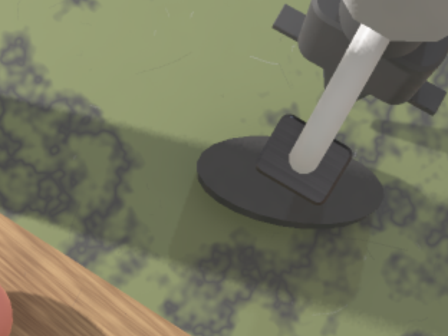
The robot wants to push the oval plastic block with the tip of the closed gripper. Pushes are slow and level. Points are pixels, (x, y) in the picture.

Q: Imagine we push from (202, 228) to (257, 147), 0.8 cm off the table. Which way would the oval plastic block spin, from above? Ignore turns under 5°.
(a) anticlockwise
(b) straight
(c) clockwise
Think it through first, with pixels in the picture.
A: In the picture, it goes mostly up.
The center of mass is at (288, 183).
The push's line passes left of the center of mass.
Pushing up, left of the center of mass, turns it clockwise.
Answer: c
